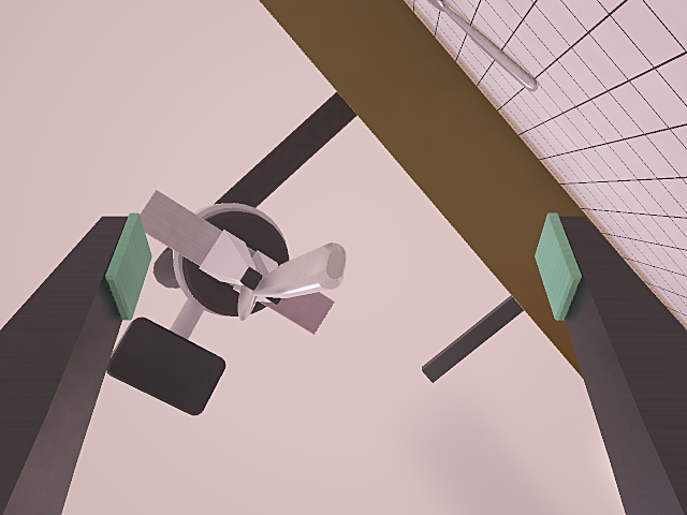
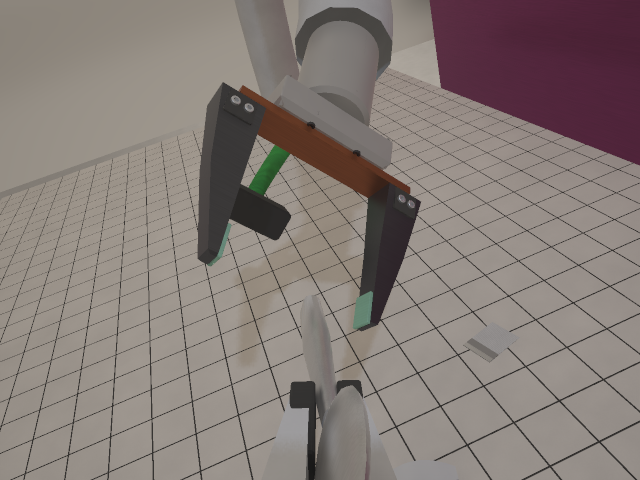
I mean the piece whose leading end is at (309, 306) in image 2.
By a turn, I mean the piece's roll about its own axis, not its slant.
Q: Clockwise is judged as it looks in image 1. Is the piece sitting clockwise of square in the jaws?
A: No

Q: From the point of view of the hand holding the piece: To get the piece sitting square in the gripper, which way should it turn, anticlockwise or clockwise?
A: Anticlockwise

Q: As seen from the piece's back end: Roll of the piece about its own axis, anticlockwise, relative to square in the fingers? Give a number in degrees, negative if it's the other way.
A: -18
